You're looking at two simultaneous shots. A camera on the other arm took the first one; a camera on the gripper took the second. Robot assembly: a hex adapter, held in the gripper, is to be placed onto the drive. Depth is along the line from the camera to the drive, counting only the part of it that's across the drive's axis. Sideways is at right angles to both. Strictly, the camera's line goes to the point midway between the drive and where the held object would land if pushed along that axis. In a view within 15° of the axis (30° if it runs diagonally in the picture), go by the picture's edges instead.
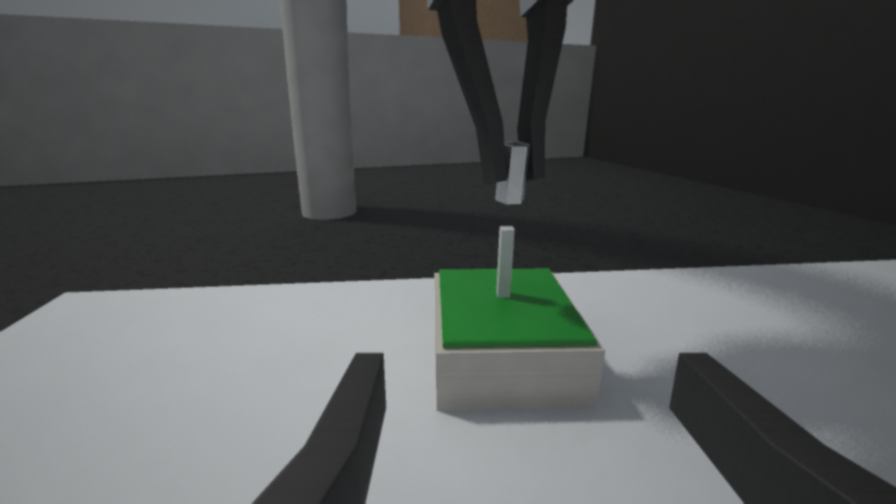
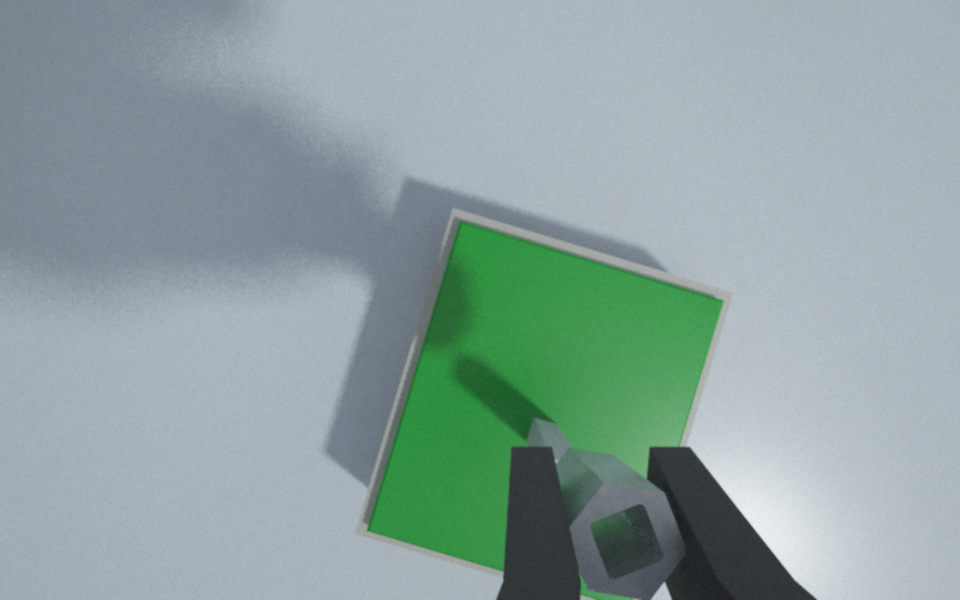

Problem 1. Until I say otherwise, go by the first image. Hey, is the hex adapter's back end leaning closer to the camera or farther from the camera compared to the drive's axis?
Closer
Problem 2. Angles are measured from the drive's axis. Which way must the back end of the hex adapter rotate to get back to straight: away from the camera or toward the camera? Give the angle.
Away from the camera, 4.8°
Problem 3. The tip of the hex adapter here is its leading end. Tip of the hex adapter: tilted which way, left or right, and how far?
2.3° to the left
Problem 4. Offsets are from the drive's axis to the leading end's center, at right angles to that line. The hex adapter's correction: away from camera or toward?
Away from the camera.
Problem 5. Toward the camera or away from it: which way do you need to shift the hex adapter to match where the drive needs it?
Away
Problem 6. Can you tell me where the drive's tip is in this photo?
(507, 228)
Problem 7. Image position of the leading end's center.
(509, 200)
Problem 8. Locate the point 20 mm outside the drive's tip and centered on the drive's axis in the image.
(509, 188)
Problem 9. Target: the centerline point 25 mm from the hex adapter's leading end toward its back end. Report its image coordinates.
(515, 146)
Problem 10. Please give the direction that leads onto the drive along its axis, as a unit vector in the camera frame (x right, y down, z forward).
[-0.01, 0.93, 0.36]
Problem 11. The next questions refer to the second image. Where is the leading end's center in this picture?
(585, 489)
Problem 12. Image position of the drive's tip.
(563, 479)
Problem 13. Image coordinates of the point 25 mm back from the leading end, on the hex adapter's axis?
(624, 538)
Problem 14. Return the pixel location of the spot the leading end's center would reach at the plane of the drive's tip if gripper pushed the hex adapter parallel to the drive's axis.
(570, 462)
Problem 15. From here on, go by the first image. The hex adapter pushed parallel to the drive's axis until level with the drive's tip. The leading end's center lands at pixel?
(507, 230)
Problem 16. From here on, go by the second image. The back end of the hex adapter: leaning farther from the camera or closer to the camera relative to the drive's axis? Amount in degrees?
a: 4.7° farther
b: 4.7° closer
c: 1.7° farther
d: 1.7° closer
b
